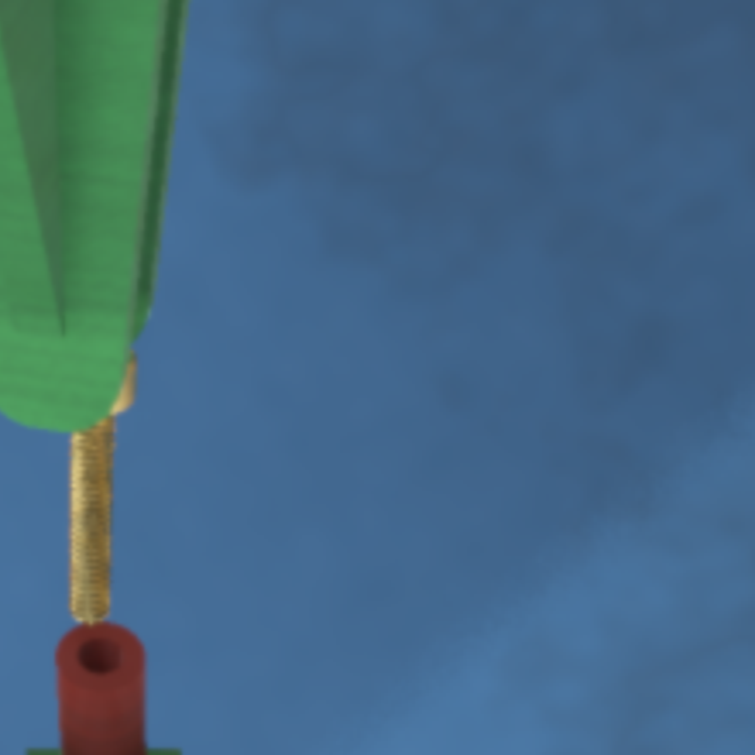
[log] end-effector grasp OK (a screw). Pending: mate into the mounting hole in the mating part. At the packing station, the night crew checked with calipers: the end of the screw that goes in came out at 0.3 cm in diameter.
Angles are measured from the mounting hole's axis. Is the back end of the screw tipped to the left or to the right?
right
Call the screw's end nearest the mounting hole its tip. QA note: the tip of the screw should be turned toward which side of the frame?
Right
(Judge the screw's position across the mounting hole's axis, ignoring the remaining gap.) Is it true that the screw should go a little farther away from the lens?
No
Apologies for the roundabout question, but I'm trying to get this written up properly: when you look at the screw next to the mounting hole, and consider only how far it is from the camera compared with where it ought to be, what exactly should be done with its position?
Move it closer to the camera
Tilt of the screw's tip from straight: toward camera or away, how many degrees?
Toward, 6°
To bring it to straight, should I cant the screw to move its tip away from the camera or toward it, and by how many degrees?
Tip away from the camera, 6°
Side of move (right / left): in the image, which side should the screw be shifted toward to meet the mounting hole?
Right
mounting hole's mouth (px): (100, 655)
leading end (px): (89, 610)
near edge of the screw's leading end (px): (90, 624)
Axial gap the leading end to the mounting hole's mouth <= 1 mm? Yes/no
yes
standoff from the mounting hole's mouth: 0 mm
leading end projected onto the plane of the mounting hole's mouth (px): (89, 615)
